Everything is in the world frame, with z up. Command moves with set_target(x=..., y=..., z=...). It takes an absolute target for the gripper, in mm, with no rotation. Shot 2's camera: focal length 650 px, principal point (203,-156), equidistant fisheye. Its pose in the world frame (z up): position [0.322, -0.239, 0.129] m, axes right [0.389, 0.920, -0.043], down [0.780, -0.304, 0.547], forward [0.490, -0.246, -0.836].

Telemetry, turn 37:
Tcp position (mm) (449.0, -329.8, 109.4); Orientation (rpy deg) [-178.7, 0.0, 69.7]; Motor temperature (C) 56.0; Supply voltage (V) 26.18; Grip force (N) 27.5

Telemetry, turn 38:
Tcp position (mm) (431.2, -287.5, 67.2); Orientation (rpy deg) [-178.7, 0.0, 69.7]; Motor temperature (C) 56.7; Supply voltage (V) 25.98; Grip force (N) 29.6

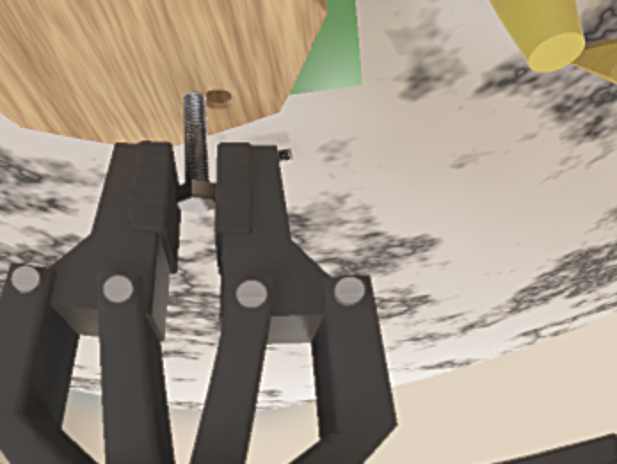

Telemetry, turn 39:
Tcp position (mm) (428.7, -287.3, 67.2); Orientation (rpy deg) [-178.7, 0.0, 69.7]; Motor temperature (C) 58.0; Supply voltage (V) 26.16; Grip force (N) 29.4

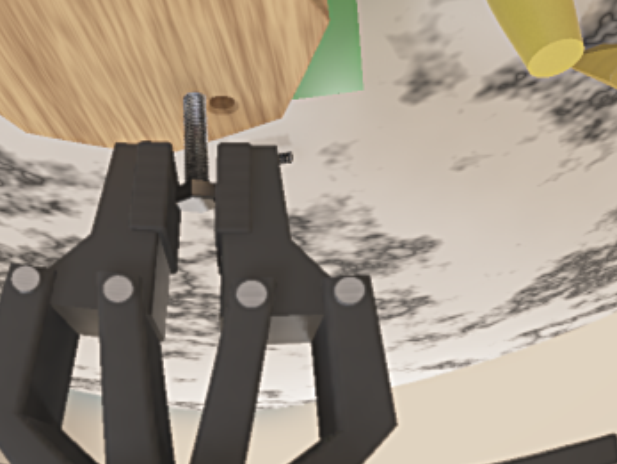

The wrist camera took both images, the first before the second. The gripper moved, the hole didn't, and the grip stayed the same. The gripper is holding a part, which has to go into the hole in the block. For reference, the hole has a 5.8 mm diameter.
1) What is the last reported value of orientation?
[-178.7, 0.0, 69.7]
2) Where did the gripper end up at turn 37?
(449.0, -329.8, 109.4)
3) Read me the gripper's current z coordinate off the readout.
67.2 mm
